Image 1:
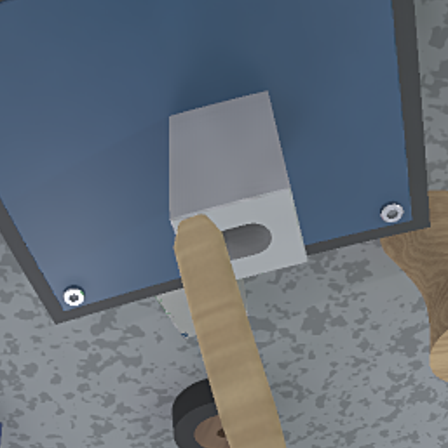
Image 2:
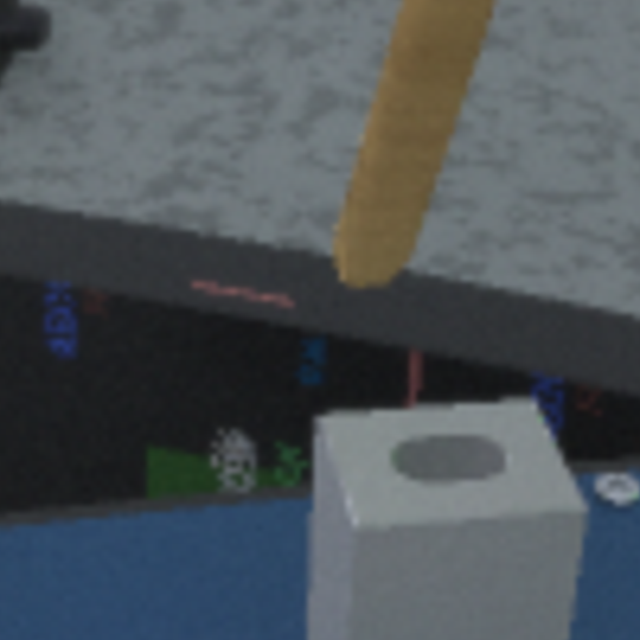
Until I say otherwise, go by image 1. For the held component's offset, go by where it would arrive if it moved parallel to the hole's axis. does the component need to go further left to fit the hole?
no
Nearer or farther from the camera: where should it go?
farther
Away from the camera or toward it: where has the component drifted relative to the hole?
Toward it
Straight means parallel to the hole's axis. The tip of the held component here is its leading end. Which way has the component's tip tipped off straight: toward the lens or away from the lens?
Toward the lens, by 17°.
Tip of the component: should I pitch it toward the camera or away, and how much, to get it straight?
Away, 17°
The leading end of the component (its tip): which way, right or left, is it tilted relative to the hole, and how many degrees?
Left, 8°
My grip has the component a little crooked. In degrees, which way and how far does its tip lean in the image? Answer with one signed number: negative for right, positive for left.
8°
